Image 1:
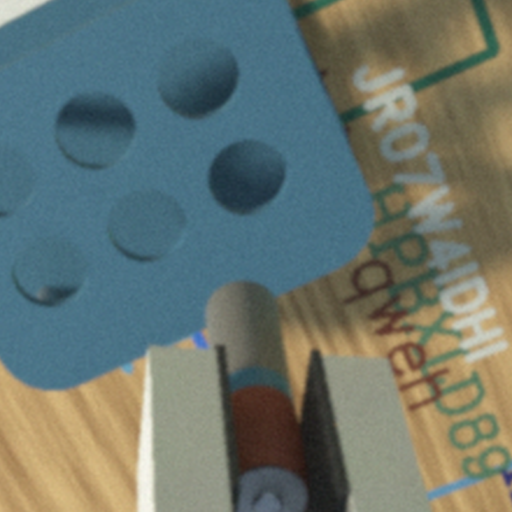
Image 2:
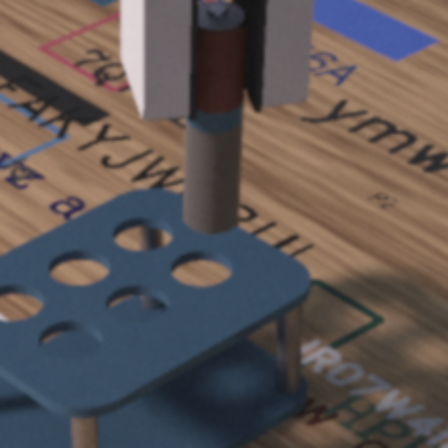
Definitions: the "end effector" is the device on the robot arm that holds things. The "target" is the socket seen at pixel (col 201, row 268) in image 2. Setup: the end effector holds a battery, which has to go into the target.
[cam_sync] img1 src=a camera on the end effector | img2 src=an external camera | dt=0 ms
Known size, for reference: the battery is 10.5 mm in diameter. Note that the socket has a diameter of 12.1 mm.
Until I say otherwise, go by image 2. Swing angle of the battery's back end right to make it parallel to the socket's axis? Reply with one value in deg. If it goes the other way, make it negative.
-1
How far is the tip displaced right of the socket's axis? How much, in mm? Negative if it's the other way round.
1.8
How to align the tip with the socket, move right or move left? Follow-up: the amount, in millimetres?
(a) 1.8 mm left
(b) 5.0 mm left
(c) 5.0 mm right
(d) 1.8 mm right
a
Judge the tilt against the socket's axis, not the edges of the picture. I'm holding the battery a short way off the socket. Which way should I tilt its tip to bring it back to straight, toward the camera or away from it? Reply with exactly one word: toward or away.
toward
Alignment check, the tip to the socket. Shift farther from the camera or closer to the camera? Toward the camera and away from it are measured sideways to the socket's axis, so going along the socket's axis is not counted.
farther
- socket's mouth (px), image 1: (247, 178)
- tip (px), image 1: (241, 310)
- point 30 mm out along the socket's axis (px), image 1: (264, 260)
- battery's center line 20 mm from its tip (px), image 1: (252, 387)
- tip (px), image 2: (211, 218)
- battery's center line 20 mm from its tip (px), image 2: (213, 129)
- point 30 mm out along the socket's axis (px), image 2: (201, 136)
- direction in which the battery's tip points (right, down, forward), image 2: [0.03, 0.73, 0.68]
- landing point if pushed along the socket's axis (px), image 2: (211, 305)
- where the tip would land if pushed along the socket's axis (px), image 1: (233, 254)
